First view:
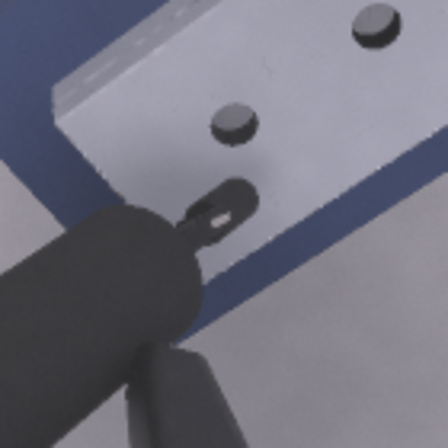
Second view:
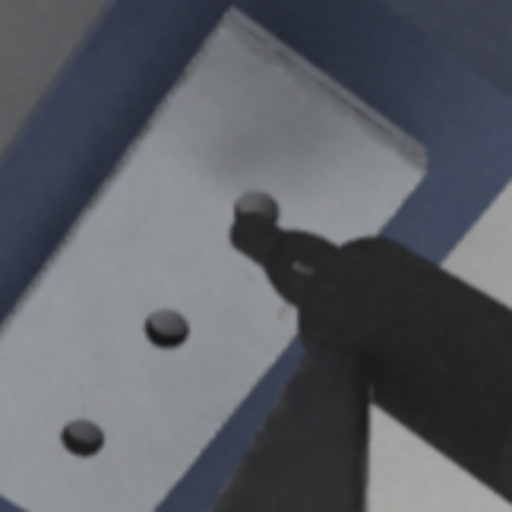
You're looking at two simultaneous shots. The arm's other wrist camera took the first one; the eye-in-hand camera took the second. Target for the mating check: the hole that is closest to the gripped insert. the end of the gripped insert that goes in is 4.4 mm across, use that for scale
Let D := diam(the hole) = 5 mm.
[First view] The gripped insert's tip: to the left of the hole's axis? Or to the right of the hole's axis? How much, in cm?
left, 0.11 cm

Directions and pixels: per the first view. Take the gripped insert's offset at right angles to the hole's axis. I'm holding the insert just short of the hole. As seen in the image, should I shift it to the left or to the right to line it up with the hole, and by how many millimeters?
To the right, 1.1 mm

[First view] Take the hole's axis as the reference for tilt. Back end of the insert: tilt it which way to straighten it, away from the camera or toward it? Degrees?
Away from the camera, 17°

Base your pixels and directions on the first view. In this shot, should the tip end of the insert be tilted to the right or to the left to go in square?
It should be tilted to the left.

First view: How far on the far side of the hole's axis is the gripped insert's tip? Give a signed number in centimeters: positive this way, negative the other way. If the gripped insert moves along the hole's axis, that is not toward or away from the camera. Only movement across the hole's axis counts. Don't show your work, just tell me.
+0.19

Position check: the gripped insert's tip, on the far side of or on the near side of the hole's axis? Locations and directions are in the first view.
far side

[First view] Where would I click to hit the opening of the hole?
[234, 124]

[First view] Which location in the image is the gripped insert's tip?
[239, 197]

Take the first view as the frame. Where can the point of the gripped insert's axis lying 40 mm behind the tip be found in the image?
[27, 357]

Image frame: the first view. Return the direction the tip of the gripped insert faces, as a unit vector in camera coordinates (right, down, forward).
[0.50, -0.39, 0.77]

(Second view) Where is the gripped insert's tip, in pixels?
[247, 231]

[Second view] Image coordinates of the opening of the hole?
[256, 212]

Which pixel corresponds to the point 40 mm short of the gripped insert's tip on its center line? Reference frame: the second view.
[474, 379]

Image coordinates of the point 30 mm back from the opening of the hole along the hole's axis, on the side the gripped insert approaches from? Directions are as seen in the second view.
[231, 330]

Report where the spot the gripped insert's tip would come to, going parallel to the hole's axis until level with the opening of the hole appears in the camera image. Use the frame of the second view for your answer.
[256, 192]

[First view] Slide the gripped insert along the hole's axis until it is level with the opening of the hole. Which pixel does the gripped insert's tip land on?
[227, 143]

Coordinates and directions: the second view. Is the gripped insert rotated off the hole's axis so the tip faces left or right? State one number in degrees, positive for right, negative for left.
-32

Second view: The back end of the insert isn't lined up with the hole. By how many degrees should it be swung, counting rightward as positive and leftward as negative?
-32°
